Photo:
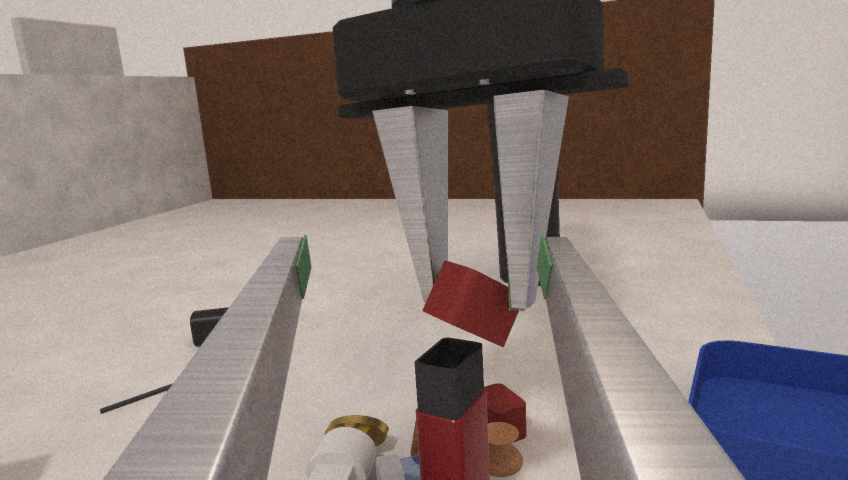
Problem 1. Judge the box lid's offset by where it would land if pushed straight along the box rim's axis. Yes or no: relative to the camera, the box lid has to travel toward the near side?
No

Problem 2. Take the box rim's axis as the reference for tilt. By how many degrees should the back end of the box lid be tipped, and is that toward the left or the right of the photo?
26.6°, toward the left.

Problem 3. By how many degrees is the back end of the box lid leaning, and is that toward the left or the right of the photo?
26.6°, toward the right.

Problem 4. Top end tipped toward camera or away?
away

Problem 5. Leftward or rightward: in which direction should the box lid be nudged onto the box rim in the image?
Leftward

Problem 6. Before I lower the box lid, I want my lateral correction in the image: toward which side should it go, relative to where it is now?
The left.

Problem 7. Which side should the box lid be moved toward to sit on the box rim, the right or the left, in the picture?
left
